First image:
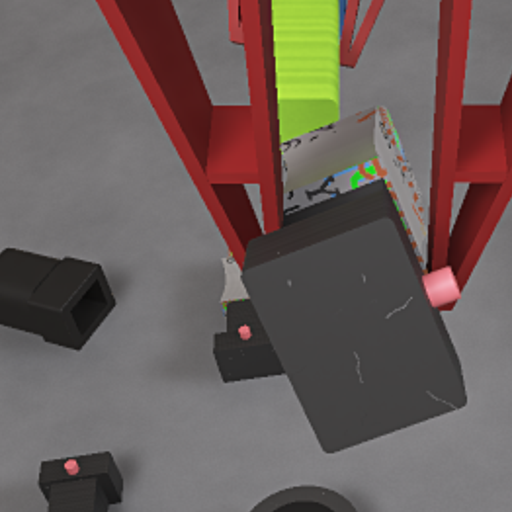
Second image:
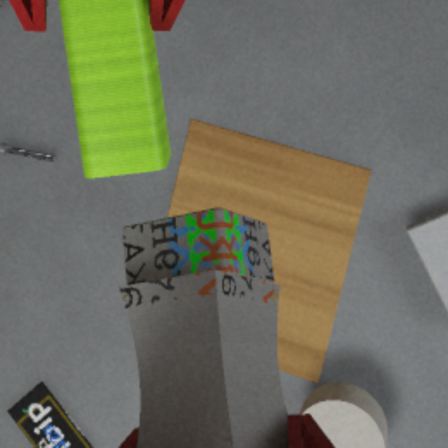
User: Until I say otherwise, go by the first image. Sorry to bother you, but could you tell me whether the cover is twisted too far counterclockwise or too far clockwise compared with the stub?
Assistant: Counterclockwise
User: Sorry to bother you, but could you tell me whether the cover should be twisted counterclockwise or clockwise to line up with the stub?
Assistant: Clockwise
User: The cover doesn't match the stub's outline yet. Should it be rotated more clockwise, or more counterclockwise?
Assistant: It should be rotated more clockwise.
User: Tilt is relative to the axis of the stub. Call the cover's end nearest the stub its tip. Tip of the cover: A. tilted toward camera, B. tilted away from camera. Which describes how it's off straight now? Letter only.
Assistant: B
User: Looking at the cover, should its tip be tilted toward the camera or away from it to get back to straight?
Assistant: toward
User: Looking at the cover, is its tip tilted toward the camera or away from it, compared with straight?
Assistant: away
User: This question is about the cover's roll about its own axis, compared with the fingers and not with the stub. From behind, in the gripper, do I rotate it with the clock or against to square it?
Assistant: with
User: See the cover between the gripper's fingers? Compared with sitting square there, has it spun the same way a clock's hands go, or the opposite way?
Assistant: It has spun the opposite way to a clock's hands, by 22°.
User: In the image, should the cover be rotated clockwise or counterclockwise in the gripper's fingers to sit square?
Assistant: clockwise
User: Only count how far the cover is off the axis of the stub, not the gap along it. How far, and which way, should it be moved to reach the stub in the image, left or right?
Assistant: 9.3 mm left
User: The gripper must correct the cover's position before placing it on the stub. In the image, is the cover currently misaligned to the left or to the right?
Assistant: To the right
